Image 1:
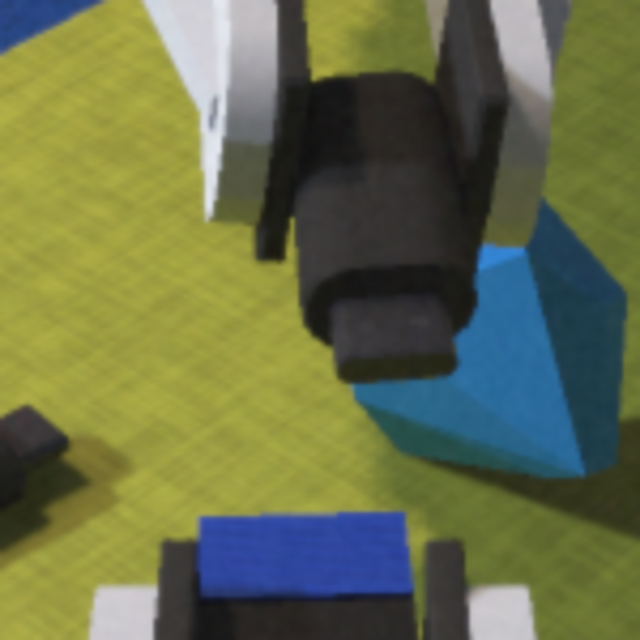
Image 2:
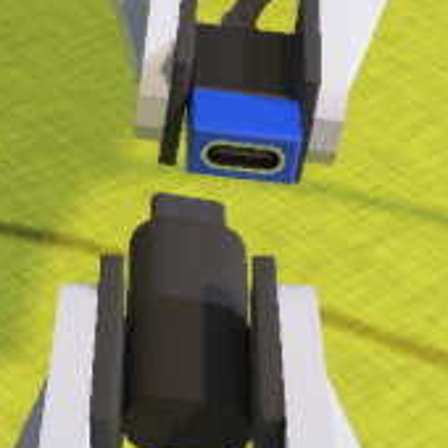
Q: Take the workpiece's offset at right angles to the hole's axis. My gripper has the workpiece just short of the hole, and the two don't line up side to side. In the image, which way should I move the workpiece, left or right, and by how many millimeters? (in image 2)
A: Right, 6 mm

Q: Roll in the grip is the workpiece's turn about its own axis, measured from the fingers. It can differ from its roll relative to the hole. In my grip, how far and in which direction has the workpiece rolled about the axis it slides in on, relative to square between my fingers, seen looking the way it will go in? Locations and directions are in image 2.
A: 11° clockwise

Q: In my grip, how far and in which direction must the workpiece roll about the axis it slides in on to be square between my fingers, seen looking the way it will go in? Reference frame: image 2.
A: 11° counterclockwise

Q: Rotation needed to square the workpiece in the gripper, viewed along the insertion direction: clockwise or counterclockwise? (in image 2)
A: Counterclockwise

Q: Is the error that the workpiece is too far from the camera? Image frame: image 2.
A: No

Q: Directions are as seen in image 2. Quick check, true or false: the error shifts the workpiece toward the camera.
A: True
